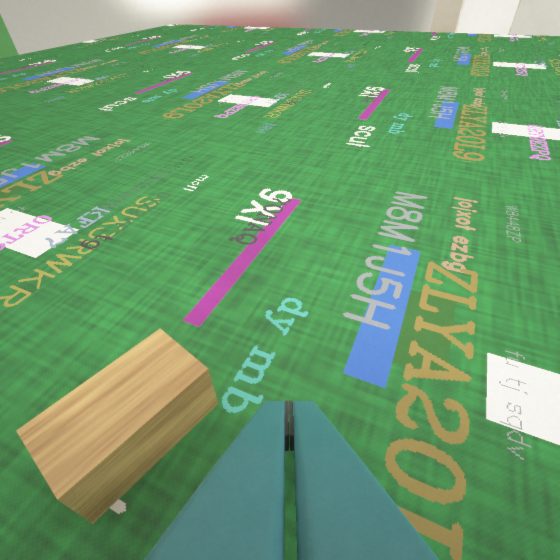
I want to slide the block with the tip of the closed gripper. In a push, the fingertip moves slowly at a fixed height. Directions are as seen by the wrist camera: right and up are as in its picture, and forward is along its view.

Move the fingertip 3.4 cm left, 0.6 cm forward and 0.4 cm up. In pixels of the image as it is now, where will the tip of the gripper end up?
[192, 388]

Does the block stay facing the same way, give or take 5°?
No

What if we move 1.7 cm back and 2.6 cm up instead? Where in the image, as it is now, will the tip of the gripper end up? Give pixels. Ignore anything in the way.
[290, 339]
